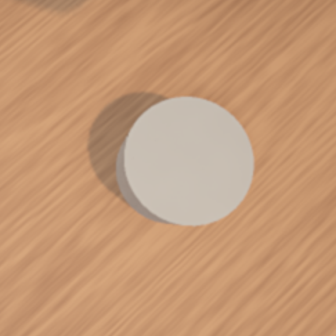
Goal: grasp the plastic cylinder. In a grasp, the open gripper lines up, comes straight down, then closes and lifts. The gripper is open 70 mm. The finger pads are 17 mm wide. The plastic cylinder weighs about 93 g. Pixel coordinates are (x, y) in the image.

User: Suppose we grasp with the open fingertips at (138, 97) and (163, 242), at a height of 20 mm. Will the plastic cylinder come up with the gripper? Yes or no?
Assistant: Yes
